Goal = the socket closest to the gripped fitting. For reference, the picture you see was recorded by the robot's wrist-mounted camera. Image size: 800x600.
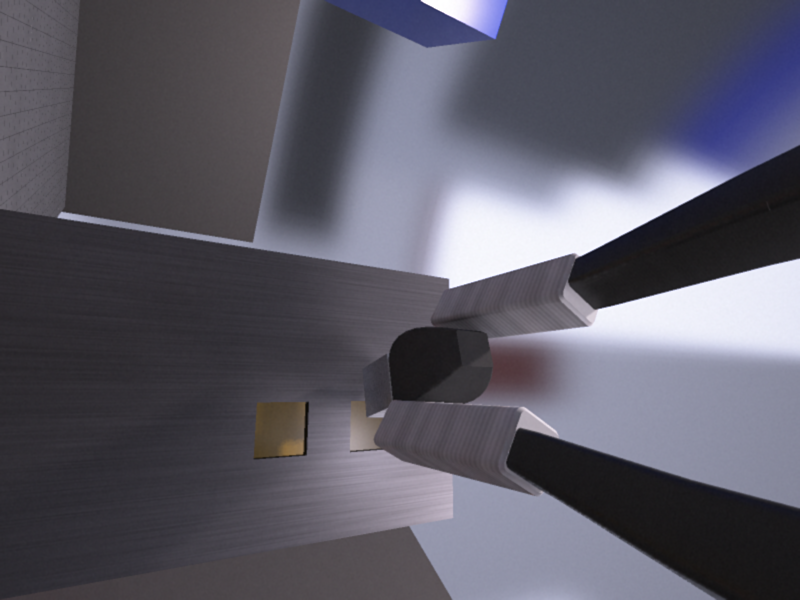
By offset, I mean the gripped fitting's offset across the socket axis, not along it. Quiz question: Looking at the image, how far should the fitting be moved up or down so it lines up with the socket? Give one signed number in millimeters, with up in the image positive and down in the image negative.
-8 mm

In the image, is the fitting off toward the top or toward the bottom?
Top

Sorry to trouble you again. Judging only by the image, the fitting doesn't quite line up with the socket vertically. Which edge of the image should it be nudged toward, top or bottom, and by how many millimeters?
Bottom, 8 mm

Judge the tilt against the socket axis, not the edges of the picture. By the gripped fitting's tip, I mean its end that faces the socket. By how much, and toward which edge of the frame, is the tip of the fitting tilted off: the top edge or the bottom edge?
14° toward the bottom edge

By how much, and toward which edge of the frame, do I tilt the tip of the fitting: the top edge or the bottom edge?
14° toward the top edge

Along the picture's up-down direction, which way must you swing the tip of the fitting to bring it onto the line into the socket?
Upward

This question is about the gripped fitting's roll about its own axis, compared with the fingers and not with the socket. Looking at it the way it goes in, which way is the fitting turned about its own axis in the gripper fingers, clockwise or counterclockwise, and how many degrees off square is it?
29° counterclockwise
